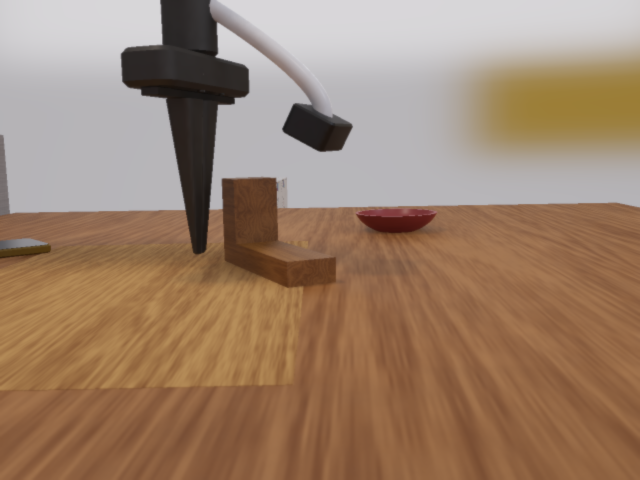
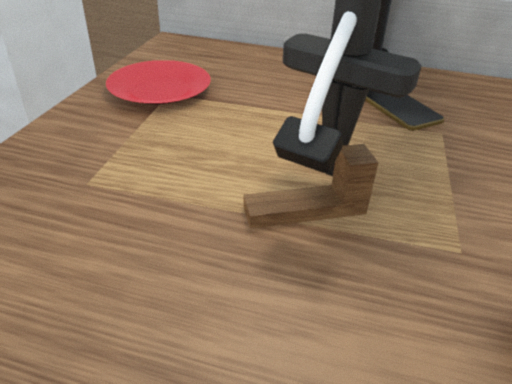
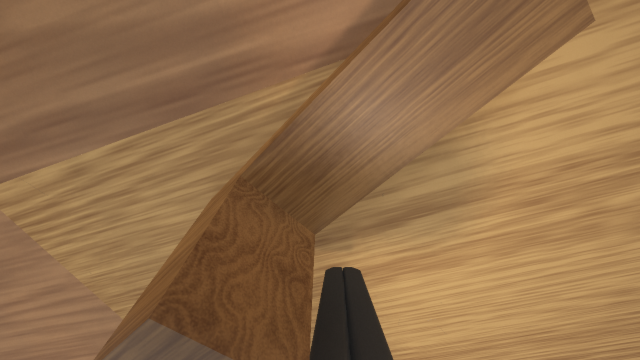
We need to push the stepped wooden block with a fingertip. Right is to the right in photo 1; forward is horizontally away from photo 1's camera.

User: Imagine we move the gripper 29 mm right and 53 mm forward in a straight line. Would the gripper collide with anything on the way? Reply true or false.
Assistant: true
